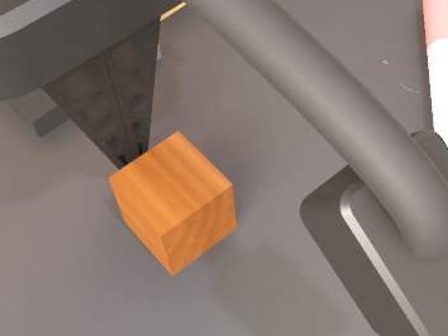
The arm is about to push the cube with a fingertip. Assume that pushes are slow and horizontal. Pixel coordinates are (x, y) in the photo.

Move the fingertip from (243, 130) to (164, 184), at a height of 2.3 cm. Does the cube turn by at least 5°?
Yes

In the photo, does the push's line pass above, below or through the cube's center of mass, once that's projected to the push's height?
Above it

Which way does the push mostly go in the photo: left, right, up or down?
left
